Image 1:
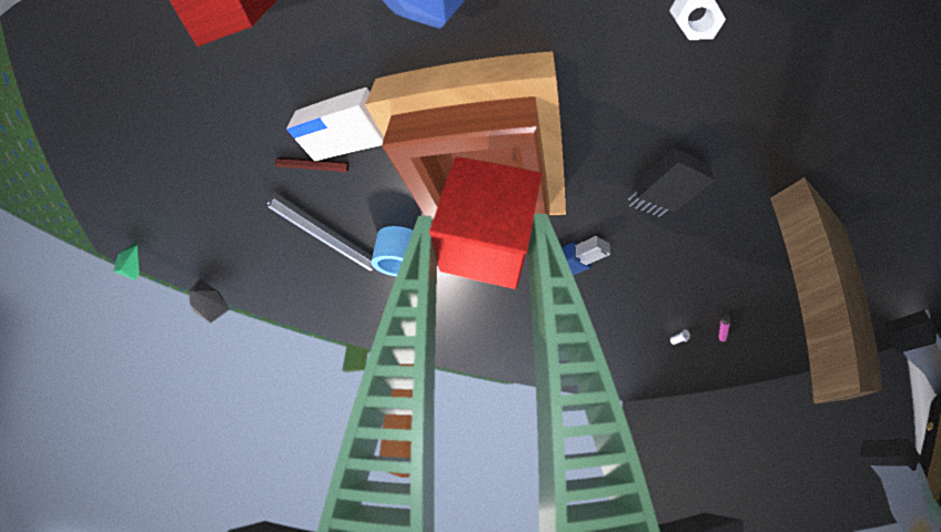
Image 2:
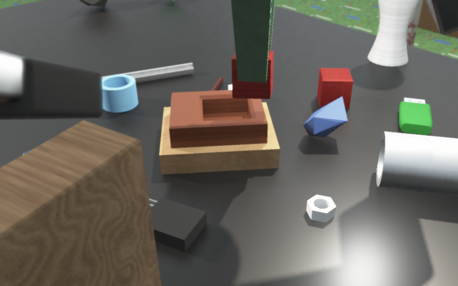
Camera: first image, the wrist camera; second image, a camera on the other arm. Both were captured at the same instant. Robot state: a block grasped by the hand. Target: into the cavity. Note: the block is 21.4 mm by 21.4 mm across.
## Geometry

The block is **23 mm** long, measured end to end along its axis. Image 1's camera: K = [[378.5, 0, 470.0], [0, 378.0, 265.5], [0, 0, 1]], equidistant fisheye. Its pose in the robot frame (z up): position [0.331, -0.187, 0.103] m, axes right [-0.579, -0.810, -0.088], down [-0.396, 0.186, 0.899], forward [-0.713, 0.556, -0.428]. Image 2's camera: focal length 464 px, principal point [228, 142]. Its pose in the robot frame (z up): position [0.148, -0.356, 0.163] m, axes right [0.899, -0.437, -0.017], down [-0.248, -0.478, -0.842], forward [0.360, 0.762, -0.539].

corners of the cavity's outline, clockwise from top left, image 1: [418, 161], [514, 151], [526, 209], [445, 213]
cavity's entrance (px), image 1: [475, 186]
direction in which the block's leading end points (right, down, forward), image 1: [0.25, -0.89, 0.39]
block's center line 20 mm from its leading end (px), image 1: [479, 253]
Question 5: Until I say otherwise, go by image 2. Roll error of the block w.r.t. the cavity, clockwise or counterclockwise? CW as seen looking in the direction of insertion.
clockwise
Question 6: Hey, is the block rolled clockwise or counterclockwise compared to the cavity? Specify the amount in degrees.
clockwise, 12.4 degrees
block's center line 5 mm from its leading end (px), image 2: [253, 85]
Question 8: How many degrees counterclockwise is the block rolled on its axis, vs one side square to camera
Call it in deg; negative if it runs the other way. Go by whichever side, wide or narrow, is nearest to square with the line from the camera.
-5.9
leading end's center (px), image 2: [253, 93]
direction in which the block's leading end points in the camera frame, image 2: [0.02, 0.92, 0.39]
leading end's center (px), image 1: [497, 187]
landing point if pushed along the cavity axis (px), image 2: [252, 113]
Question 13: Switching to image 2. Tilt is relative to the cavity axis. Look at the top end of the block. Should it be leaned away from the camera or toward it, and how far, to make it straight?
Toward the camera, 9.4 degrees
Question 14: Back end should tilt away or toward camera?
toward
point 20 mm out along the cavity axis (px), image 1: [470, 239]
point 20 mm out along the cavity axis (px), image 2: [225, 76]
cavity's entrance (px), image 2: [226, 106]
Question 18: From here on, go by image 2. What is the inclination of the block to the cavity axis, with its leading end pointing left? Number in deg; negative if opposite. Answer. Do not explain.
-0.4
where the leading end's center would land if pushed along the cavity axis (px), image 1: [499, 151]
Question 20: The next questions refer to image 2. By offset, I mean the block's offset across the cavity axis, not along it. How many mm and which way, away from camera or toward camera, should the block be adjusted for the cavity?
9.1 mm away from the camera.
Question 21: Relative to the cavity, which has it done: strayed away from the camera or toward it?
toward
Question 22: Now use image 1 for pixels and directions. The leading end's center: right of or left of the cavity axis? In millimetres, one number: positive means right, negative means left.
+6.3
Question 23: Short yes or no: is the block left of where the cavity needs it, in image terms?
No
